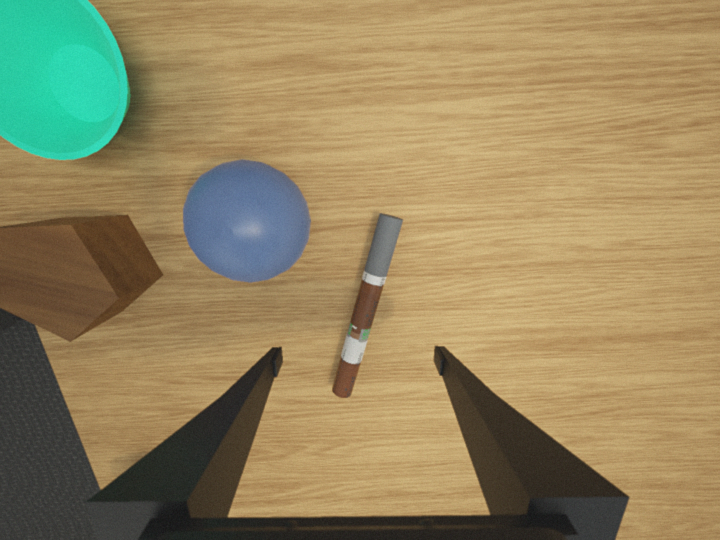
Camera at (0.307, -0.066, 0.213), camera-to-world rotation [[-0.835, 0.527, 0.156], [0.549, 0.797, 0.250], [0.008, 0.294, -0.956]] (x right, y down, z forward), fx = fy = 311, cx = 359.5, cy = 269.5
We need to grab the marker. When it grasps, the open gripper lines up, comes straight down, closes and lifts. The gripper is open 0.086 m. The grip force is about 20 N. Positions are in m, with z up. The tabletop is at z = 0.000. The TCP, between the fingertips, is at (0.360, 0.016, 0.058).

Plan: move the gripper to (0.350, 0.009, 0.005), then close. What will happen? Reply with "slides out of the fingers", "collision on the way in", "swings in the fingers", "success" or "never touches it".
success

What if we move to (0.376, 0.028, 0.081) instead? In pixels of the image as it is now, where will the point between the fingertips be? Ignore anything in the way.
(345, 410)

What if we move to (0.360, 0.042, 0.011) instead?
(377, 344)

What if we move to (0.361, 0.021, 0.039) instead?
(360, 343)

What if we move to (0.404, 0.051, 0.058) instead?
(329, 428)

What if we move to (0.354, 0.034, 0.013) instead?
(379, 332)

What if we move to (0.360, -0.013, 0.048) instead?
(330, 306)

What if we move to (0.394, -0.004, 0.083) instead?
(278, 385)

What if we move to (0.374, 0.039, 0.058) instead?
(360, 392)
